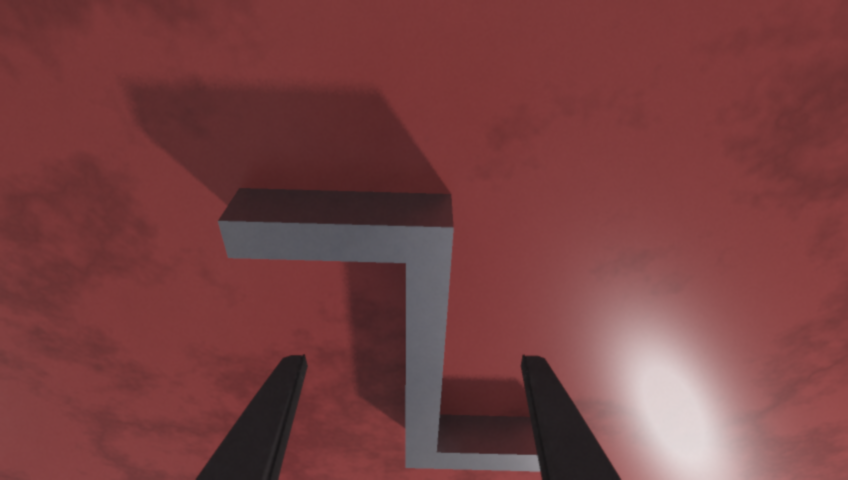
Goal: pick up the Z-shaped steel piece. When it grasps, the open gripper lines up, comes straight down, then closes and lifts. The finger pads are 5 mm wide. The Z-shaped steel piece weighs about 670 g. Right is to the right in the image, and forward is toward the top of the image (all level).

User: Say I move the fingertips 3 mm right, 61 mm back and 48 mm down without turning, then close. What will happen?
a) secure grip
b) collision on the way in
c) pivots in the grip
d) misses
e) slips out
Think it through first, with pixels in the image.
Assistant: Open fingertips: (357, 364) and (493, 364)
Their height above the table: 13 mm
Way in: clear.
The fingers overlap it by 8 mm from their tips.
Width at the pads: 15 mm
Once gripped, the pads press on it head-on.
Weight: about 670 g
Center of mass: (424, 354), 4 mm horizontally from the middle of where it's gripped
The pads can hold that.
Answer: a
